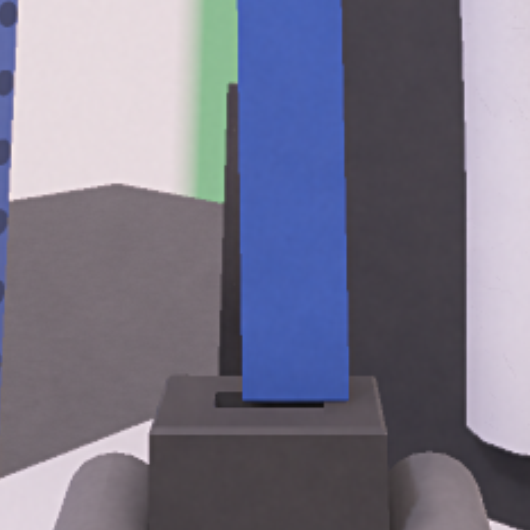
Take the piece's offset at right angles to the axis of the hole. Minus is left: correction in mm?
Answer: -2.2 mm
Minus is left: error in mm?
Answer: 2.2 mm
